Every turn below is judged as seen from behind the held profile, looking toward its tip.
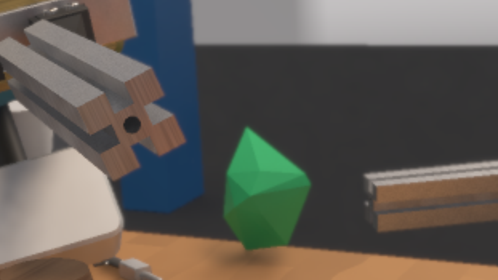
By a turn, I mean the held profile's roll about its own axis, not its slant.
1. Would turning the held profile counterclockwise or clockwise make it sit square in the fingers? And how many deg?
counterclockwise, 13°

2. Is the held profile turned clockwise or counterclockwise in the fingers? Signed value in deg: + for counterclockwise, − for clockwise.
-13
